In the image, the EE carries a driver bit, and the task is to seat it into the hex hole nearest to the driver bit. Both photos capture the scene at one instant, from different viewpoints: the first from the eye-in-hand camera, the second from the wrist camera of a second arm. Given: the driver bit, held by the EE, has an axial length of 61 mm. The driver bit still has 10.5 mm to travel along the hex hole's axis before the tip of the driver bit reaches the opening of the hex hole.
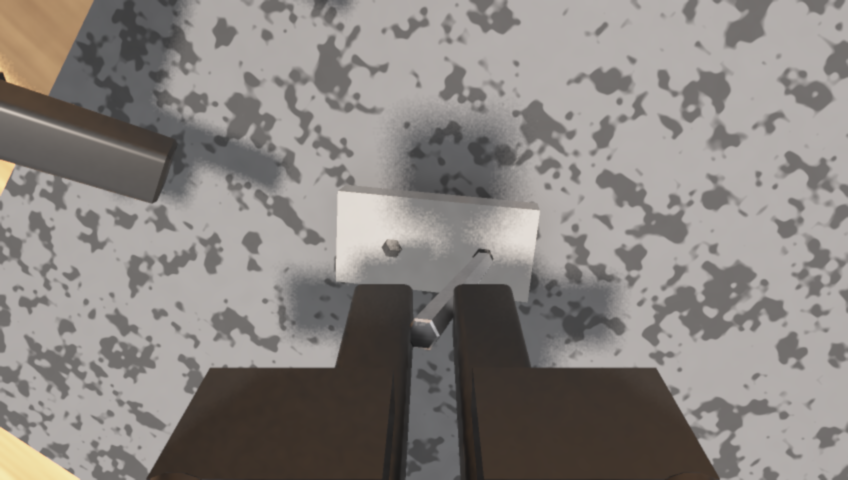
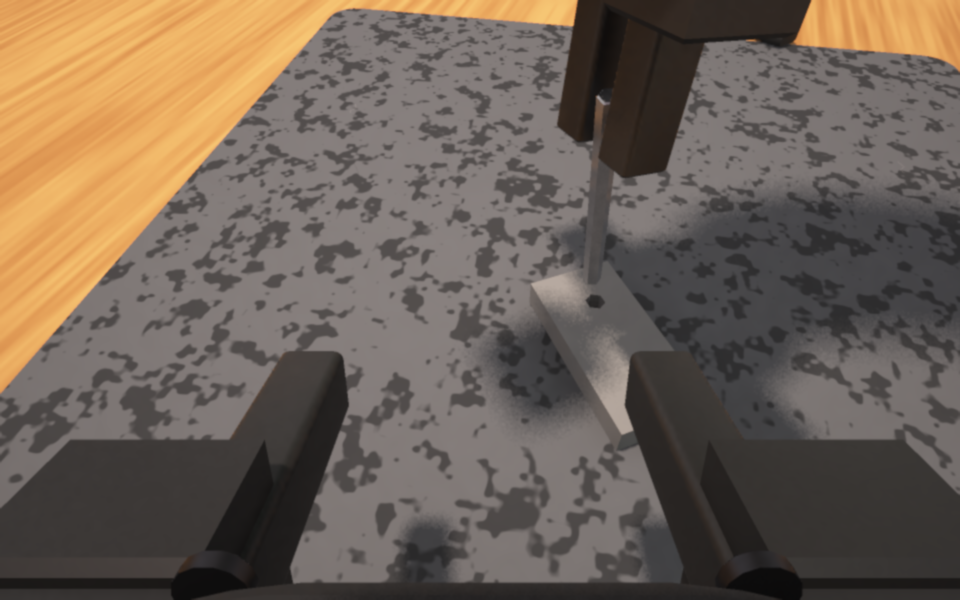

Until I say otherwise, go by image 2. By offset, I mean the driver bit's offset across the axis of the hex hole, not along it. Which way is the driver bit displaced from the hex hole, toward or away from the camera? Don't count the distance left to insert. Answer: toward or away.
toward
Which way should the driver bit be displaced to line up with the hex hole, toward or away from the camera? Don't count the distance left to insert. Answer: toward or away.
away
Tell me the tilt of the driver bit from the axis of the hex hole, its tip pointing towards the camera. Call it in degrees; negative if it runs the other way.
-11
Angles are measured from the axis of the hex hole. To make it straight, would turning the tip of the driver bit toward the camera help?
Yes
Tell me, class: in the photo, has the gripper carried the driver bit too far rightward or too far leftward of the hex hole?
It has carried it too far leftward.
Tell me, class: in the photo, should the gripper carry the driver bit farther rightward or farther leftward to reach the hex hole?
It should carry it farther rightward.
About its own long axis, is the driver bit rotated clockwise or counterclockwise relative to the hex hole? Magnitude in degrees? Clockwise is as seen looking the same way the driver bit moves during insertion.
4° counterclockwise
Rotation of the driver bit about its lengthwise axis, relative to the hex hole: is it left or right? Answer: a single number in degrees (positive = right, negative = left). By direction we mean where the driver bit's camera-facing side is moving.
4
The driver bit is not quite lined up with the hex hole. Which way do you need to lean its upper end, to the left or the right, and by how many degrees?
To the right, 3°
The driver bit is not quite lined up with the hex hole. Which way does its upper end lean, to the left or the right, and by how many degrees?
To the left, 3°
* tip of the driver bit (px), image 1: (483,261)
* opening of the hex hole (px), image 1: (483,257)
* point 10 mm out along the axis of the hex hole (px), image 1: (482,271)
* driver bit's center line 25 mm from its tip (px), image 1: (466,281)
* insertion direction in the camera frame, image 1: [0.11, -0.28, 0.95]
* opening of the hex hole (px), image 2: (595,301)
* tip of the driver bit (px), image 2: (591,278)
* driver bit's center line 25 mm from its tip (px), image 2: (597,220)
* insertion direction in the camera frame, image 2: [0.00, 0.66, 0.75]
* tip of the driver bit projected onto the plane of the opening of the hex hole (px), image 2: (586,304)
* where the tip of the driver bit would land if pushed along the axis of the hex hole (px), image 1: (484,248)
